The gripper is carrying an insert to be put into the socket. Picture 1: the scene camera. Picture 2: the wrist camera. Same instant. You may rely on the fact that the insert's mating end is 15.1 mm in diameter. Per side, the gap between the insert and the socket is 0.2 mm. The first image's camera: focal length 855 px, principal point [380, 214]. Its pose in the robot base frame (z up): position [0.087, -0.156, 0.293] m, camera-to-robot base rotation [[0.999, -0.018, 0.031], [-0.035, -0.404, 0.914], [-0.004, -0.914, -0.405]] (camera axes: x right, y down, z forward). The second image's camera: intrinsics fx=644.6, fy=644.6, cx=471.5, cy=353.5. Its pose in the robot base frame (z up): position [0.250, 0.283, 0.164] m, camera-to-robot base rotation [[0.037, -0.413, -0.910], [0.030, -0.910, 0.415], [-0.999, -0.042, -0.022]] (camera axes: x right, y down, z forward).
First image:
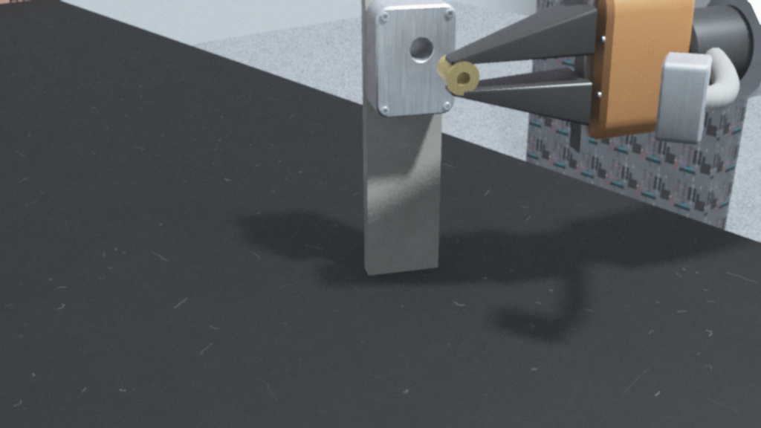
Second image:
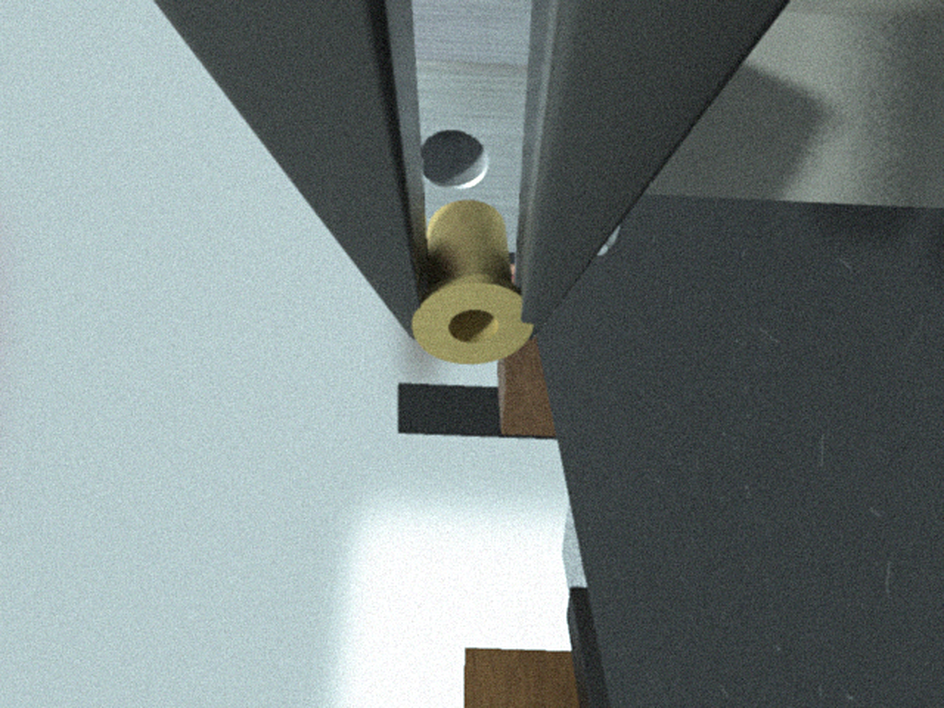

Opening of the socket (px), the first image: [421, 49]
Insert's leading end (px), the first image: [448, 66]
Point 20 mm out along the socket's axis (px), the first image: [430, 56]
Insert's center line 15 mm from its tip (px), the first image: [457, 73]
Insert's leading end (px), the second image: [466, 231]
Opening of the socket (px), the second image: [453, 160]
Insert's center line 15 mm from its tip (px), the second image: [470, 286]
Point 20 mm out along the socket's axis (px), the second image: [449, 220]
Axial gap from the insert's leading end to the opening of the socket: 32 mm
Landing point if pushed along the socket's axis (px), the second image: [470, 131]
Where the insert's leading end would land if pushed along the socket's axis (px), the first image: [433, 54]

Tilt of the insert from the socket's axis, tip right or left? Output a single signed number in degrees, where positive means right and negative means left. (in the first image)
-4

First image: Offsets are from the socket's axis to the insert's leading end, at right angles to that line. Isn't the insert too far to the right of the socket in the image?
Yes

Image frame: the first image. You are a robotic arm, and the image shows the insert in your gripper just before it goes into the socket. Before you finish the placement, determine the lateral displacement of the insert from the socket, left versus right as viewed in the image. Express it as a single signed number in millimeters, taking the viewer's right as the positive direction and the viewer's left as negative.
+8 mm

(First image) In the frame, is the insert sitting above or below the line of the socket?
Below

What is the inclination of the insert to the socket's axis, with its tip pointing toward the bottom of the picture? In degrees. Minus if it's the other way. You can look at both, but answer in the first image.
-4

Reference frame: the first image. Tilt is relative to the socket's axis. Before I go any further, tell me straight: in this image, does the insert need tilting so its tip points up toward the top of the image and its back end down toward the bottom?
No
